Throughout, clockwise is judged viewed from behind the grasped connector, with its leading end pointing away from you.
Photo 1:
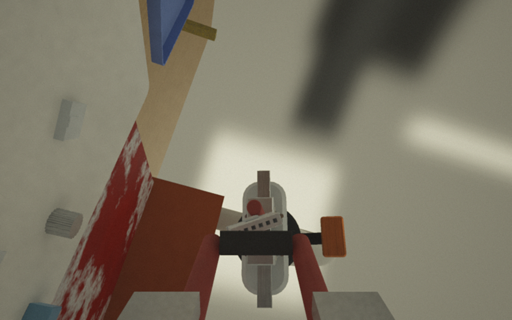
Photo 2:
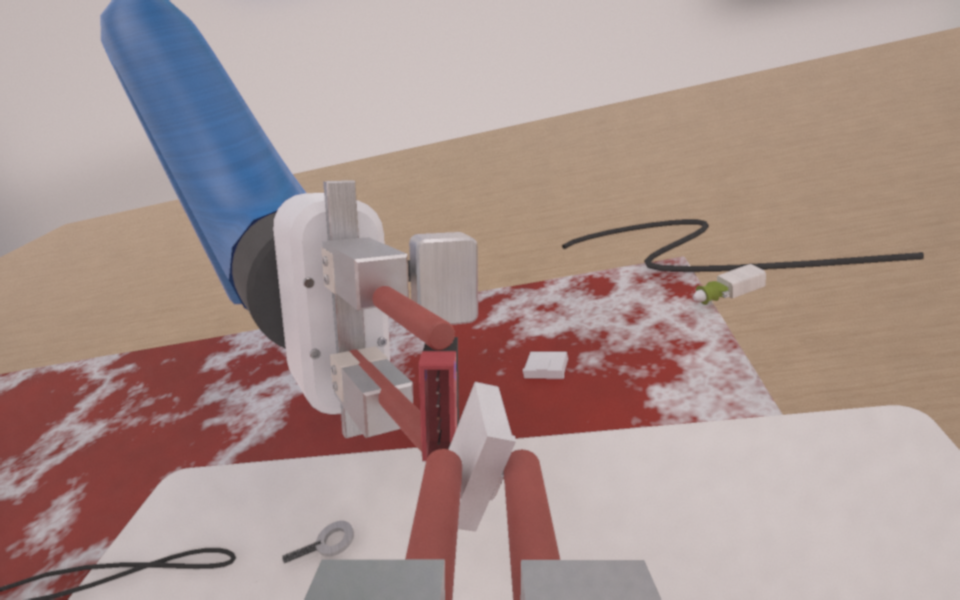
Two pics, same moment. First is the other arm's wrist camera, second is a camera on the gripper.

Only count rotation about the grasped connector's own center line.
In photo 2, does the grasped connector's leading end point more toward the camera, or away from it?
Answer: Away

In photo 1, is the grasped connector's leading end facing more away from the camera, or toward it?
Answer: Toward

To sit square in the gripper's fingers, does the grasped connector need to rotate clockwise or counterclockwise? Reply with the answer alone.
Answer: Counterclockwise
